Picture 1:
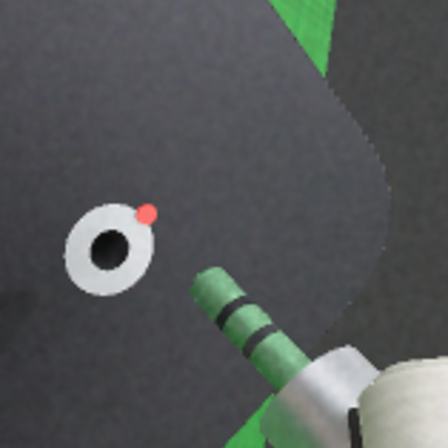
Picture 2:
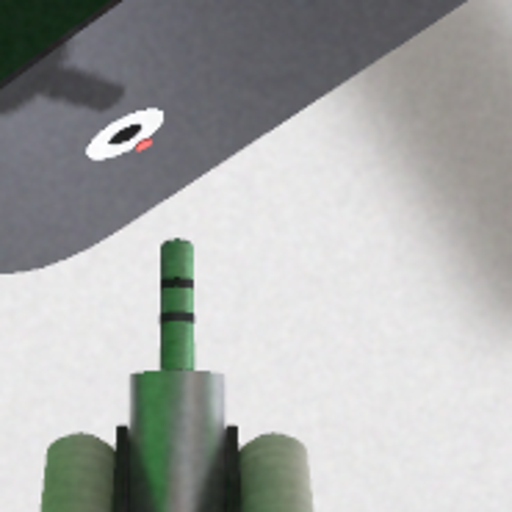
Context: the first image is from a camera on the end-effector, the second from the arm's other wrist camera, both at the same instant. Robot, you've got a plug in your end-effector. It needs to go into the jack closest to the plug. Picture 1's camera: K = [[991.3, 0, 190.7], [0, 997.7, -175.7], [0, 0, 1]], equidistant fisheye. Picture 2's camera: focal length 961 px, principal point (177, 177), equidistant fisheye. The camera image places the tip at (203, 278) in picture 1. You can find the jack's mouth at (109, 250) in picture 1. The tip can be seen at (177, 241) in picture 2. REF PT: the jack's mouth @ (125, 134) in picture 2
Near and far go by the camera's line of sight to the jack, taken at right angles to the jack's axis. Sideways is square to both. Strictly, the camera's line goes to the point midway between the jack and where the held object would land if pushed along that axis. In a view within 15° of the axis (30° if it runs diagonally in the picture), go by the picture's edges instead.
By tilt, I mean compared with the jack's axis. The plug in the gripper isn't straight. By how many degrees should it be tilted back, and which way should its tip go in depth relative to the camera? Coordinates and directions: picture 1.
24°, tip away from the camera
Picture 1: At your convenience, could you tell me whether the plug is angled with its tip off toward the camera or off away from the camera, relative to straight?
Toward
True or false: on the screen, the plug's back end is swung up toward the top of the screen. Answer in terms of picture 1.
False
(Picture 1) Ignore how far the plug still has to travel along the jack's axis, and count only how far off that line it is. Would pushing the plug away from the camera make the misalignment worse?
Yes
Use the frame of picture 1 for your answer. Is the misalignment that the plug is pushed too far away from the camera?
Yes
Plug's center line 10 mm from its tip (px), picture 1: (277, 358)
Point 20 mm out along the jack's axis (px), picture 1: (222, 323)
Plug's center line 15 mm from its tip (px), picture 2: (177, 385)
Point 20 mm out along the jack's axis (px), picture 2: (217, 299)
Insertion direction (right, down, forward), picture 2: [-0.47, -0.83, 0.30]
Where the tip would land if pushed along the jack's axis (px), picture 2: (124, 146)
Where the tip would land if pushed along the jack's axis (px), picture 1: (138, 240)
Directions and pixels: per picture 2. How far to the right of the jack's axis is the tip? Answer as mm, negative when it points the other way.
-0.7
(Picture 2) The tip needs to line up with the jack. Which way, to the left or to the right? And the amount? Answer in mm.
0.7 mm right
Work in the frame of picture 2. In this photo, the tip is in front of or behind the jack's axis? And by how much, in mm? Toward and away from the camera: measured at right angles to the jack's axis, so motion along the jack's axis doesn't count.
2.9 mm behind
